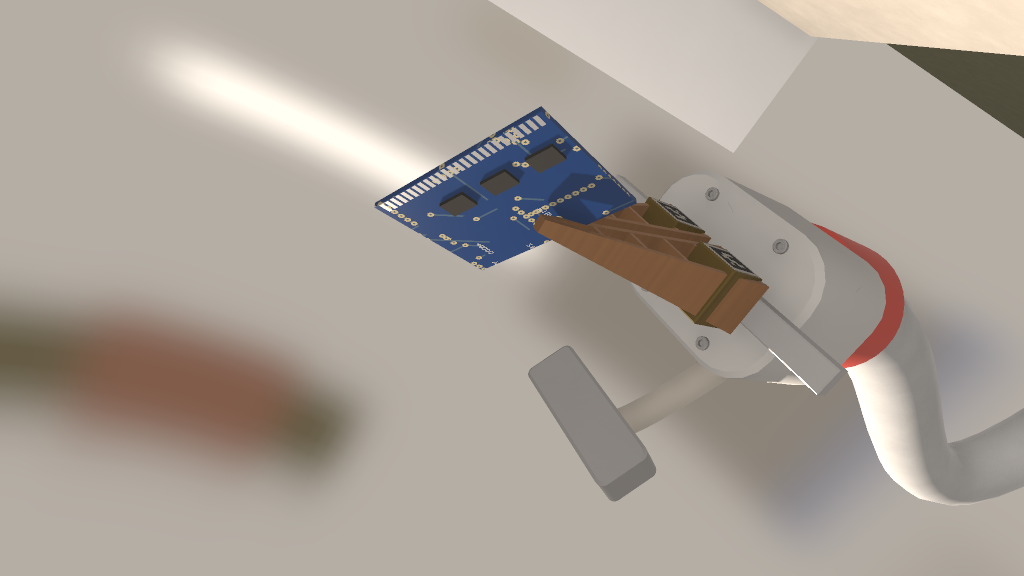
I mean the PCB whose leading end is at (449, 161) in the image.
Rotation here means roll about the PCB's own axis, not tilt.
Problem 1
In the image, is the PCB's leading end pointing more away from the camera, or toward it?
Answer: toward

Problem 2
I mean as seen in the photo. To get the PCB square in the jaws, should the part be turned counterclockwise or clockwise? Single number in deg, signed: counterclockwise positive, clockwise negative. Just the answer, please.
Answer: 30.0
